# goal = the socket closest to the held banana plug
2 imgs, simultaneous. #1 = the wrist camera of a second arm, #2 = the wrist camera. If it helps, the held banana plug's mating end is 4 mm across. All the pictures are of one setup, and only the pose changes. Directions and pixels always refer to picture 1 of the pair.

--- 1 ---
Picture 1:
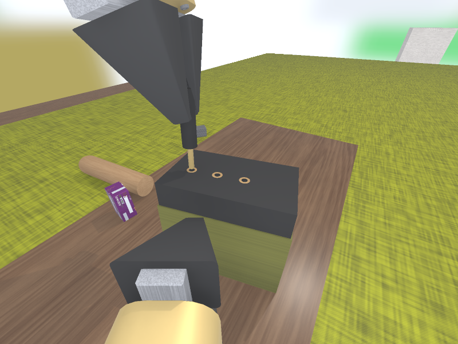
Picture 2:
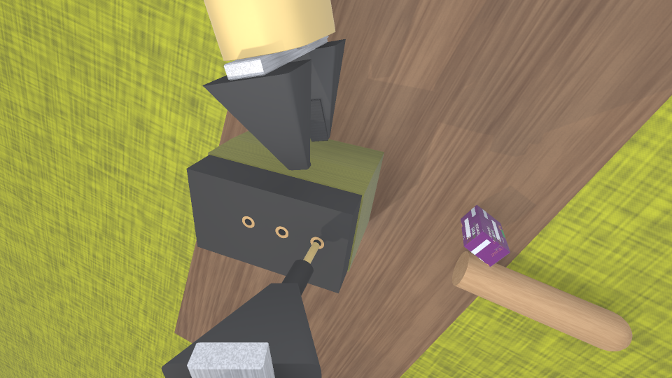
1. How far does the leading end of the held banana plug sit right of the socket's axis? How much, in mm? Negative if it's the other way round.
0.0
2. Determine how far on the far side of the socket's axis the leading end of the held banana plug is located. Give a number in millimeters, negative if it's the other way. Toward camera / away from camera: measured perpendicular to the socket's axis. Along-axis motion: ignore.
0.0
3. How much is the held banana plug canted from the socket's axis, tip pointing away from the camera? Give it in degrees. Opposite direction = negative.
-0.3

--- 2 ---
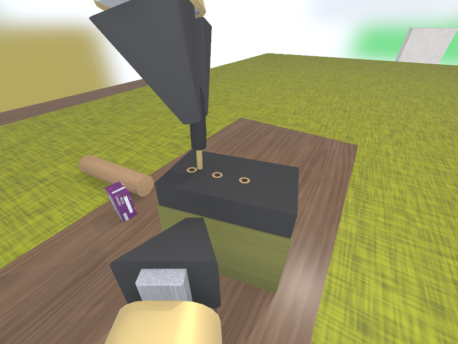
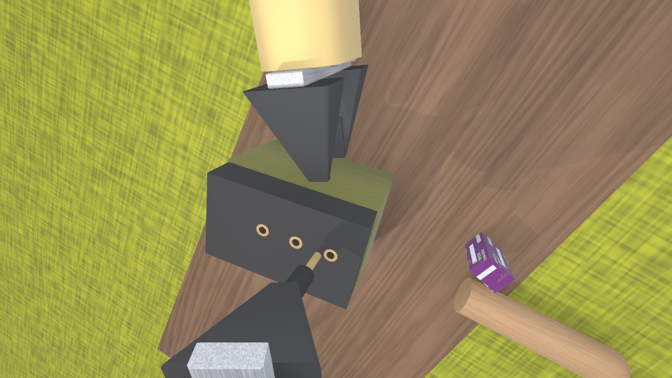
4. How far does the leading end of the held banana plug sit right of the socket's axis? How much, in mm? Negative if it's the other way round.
6.0
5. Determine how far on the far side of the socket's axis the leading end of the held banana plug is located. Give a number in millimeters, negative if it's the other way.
-2.0
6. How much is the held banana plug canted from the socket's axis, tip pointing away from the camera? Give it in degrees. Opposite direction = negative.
2.3

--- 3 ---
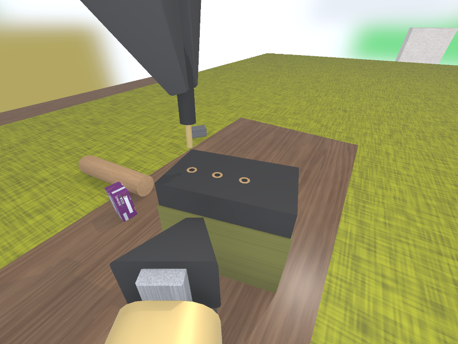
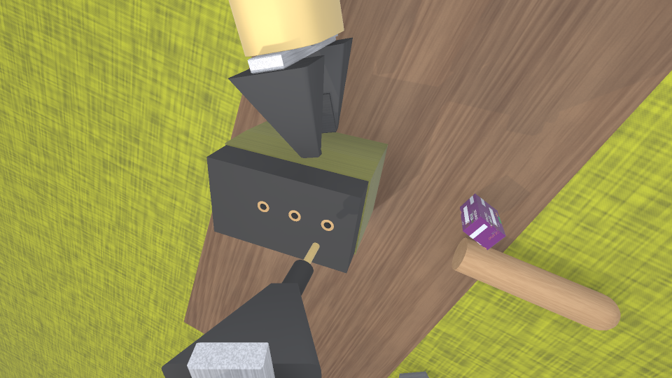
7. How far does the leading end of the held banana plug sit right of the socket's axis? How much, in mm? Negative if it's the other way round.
0.0
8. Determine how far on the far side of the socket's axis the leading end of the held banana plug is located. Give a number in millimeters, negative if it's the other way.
0.0
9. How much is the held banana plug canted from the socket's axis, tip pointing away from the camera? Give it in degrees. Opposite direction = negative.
0.0
